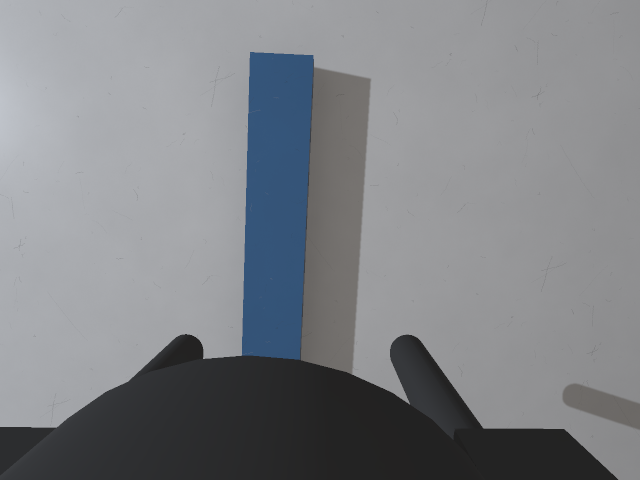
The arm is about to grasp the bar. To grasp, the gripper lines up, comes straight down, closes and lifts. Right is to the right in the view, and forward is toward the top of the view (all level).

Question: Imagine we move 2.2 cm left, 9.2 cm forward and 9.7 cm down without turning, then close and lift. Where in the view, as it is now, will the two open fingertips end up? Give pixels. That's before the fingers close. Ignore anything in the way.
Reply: (214, 152) and (329, 152)

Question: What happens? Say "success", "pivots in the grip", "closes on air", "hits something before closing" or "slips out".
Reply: success

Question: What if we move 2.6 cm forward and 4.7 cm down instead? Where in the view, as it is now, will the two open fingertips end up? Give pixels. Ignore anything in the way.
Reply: (231, 266) and (373, 266)

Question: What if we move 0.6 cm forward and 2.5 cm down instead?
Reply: (220, 318) and (379, 318)
